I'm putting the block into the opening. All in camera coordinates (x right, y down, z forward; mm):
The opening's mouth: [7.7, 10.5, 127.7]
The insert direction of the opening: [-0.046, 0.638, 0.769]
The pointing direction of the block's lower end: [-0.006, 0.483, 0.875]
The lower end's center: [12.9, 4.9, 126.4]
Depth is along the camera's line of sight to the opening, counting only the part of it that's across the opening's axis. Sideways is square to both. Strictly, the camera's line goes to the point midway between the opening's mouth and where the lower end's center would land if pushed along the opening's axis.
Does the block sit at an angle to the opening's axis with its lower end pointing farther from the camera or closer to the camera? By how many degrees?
farther, 11°
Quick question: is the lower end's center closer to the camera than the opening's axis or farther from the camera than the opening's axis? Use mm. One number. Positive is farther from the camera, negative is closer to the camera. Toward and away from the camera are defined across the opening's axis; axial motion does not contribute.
4.3
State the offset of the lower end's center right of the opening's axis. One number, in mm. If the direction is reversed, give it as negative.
4.2
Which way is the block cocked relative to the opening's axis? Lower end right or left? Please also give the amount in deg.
0°
